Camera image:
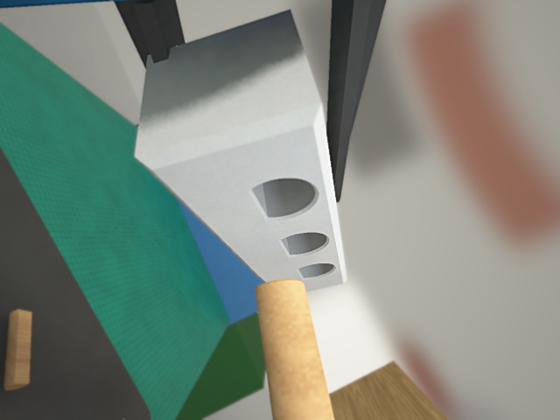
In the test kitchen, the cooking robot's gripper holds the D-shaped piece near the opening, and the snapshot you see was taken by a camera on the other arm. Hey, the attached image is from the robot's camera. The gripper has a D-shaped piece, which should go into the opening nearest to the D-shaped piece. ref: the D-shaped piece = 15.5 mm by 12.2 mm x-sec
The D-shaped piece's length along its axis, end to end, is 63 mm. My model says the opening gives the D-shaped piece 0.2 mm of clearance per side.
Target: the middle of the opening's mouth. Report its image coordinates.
[300, 245]
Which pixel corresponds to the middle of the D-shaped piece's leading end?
[276, 287]
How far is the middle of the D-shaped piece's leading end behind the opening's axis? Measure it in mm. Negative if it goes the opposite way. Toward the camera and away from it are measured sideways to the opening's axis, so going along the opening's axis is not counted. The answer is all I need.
1.4
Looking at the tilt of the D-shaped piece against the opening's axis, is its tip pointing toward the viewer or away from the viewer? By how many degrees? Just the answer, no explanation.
1° toward
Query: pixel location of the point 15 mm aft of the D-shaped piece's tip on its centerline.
[286, 344]
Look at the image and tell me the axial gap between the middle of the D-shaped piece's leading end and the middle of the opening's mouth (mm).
10.5
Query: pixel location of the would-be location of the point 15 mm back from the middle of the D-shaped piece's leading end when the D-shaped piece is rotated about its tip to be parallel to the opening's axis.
[285, 344]
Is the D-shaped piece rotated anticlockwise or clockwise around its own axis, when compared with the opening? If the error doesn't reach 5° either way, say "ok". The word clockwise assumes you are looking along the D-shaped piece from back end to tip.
ok
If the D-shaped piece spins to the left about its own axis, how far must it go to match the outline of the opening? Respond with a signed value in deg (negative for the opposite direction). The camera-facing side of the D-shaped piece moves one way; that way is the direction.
-3
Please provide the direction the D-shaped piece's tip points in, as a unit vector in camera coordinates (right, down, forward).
[-0.18, -0.84, 0.51]
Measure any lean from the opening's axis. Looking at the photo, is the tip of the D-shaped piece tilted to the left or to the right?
To the left.
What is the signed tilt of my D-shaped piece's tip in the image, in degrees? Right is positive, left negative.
-2°
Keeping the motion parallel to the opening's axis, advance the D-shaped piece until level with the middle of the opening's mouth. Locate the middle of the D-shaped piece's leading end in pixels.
[271, 252]
